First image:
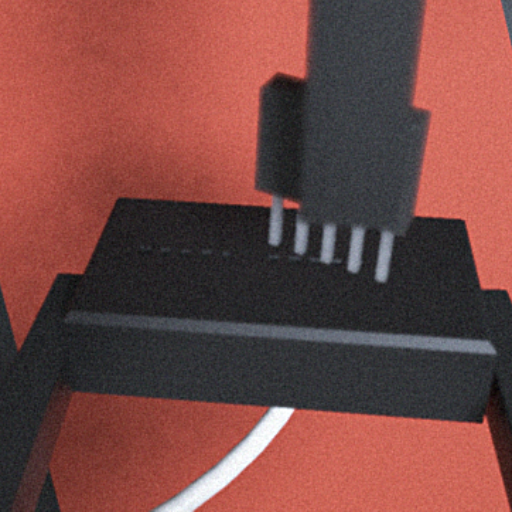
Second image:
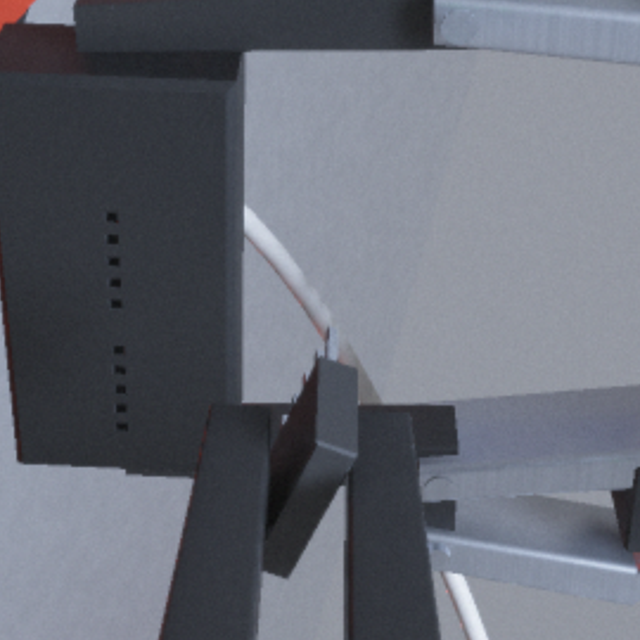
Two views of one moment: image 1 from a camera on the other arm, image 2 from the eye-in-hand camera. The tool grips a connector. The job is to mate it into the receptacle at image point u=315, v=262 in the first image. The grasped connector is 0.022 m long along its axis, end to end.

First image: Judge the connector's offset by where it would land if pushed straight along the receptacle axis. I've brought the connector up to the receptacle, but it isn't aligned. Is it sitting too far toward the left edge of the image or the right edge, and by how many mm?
The right edge, 1.6 mm

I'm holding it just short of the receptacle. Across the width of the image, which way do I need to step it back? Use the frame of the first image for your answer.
To the left.

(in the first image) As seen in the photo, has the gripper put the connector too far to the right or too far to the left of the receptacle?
It has put it too far to the right.

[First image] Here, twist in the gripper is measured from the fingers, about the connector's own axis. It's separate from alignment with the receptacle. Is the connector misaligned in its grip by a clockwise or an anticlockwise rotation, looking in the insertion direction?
Clockwise

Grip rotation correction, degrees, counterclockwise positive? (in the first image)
+21°

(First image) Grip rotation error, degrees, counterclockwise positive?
-21°

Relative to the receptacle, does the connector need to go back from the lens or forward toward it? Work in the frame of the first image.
Back from the lens, 26.7 mm.

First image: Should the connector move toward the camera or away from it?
away

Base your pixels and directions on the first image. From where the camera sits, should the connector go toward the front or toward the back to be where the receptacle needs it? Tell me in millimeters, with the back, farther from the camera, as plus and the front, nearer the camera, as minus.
+26.7 mm

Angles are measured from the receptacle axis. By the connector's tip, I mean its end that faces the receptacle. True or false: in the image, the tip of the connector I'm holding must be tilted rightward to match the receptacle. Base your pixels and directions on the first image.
True

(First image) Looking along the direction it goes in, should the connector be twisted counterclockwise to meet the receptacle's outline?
Yes.
